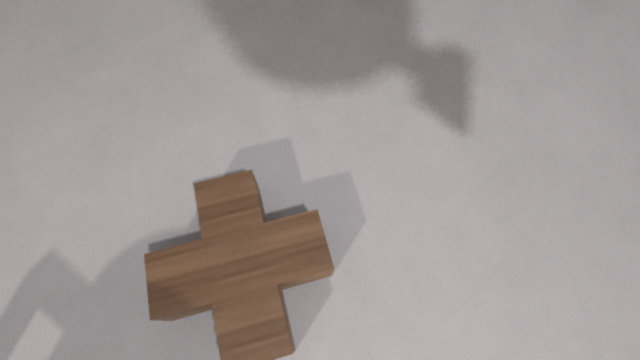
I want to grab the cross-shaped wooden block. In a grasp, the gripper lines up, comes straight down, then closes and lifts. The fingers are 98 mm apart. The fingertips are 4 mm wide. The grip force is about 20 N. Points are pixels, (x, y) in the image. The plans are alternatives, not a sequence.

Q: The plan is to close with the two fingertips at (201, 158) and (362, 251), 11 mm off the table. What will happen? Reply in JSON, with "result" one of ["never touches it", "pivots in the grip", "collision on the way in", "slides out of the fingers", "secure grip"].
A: {"result": "slides out of the fingers"}

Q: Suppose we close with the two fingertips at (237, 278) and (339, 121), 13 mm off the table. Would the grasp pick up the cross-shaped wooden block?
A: No

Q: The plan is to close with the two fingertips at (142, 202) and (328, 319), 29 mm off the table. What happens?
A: The fingers miss it, and close on air.

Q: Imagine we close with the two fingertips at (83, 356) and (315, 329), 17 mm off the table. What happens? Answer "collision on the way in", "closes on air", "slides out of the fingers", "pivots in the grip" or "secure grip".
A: secure grip

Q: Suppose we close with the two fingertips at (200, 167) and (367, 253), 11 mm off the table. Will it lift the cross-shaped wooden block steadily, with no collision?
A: No
